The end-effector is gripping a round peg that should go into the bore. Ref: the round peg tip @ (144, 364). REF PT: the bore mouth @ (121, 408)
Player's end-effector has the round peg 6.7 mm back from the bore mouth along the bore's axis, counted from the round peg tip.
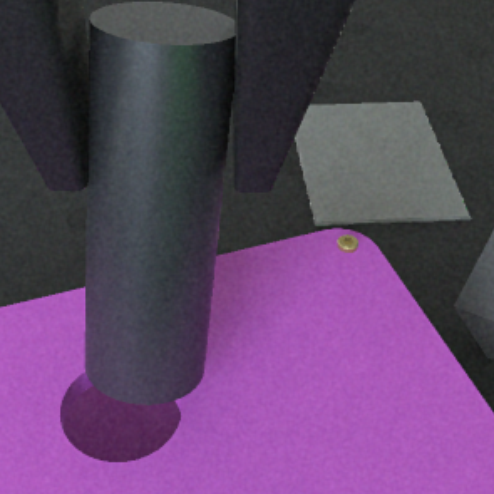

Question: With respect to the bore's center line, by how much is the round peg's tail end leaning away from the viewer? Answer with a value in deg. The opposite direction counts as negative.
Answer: +13
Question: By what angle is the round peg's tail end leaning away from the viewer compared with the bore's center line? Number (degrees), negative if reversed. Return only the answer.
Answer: +13
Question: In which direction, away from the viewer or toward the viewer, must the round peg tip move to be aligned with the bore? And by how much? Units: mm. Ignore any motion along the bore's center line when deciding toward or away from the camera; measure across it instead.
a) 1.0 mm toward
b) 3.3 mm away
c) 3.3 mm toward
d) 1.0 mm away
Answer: c
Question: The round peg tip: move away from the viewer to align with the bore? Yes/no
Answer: No
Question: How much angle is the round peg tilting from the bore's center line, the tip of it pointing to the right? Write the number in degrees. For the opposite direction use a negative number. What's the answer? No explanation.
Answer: -6
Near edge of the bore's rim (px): (124, 461)
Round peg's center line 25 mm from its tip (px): (152, 230)
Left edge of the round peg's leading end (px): (84, 365)
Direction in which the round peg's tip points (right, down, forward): [-0.08, 0.87, 0.49]
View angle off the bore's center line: 35 degrees
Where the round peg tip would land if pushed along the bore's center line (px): (146, 389)
